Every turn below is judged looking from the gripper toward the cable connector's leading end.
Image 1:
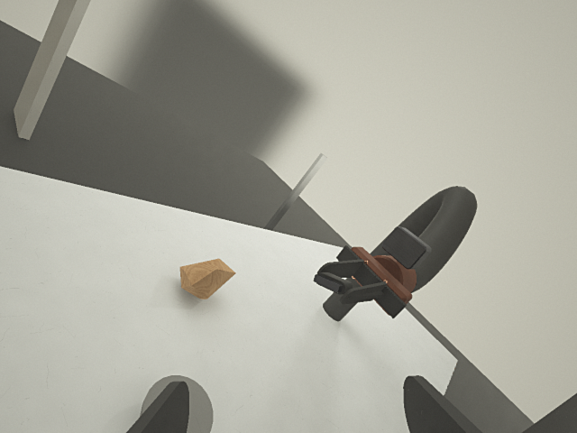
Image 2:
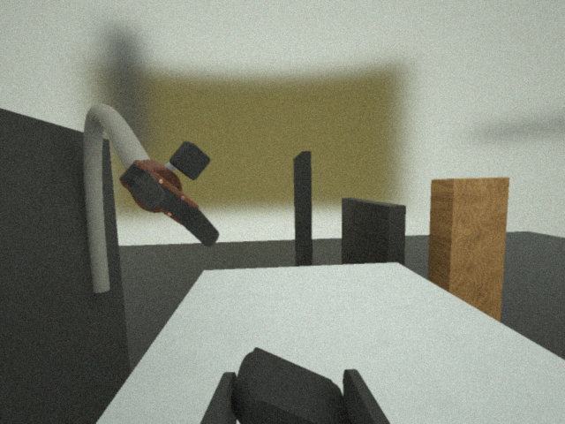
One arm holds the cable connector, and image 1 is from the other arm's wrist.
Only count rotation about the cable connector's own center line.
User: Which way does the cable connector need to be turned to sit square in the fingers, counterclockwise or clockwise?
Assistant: counterclockwise

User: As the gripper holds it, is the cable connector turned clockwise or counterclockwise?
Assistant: clockwise
